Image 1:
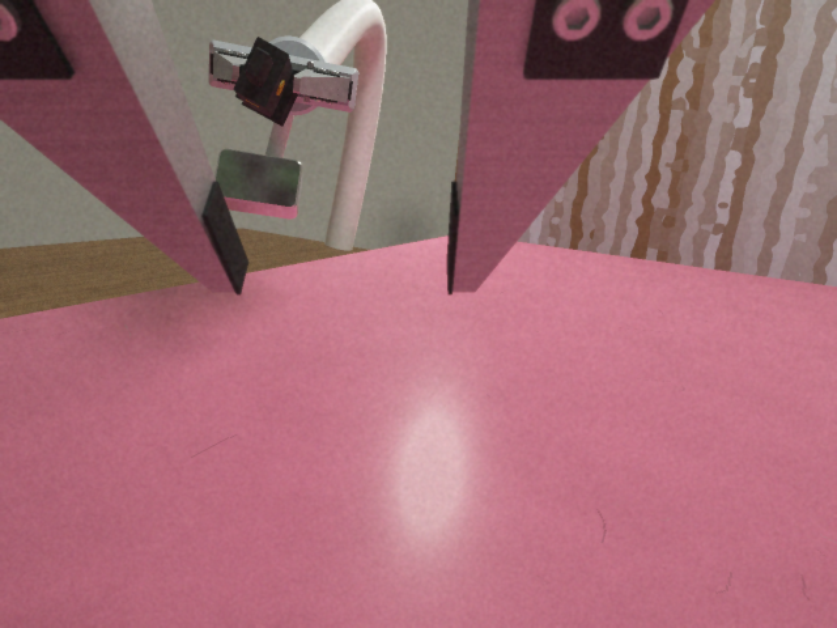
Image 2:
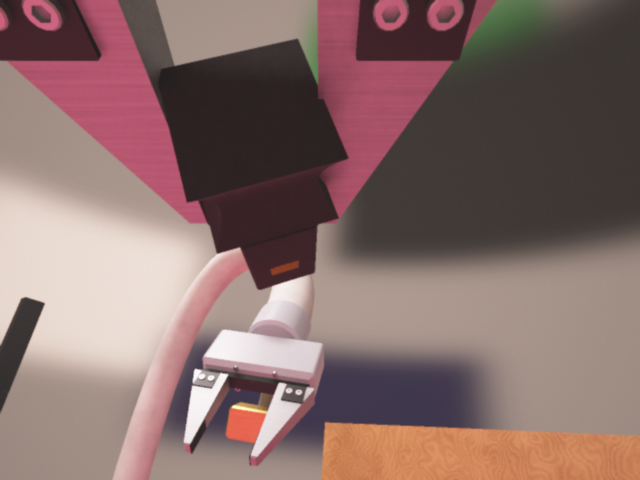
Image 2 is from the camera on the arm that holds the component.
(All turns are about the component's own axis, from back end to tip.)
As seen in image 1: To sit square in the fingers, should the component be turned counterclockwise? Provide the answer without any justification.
Yes

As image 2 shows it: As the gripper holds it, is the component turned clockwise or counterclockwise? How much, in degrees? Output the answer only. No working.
Counterclockwise, 19 degrees

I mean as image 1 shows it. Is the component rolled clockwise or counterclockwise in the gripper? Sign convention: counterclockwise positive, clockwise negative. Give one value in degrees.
-19
